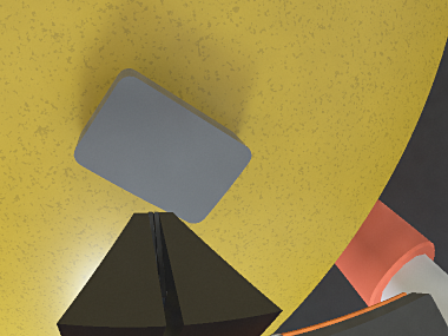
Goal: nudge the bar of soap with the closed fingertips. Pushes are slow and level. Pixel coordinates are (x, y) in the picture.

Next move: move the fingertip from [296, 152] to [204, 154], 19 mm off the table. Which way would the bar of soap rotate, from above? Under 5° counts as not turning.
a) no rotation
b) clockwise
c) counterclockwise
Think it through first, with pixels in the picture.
In the picture, it goes mostly left.
The center of mass is at [163, 148]. Projected to the push's height, it's at [164, 153].
The push's line passes through the center of mass.
Pushing left, through the center of mass, slides it with almost no turn.
Answer: a
